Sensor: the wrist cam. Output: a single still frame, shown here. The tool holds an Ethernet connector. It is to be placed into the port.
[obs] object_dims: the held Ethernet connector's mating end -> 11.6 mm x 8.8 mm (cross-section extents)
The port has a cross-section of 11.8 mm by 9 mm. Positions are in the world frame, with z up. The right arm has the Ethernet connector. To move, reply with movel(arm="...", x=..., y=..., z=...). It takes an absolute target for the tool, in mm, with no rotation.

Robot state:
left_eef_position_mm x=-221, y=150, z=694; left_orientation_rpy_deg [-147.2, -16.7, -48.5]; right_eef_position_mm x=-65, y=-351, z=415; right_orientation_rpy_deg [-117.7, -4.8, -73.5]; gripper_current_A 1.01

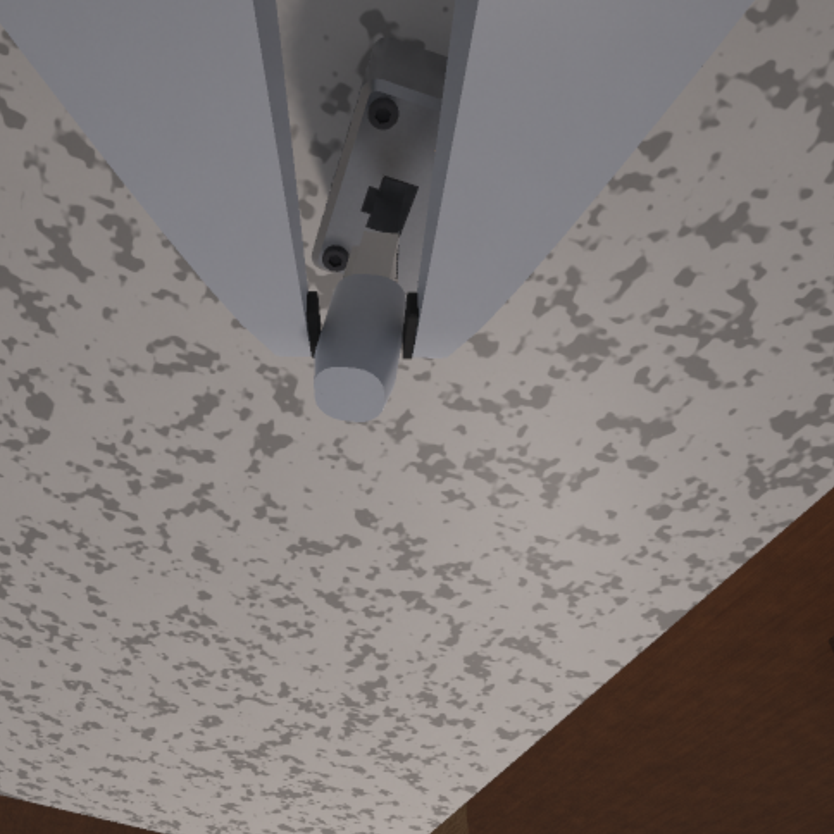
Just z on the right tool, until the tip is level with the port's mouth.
movel(arm="right", x=-65, y=-351, z=393)
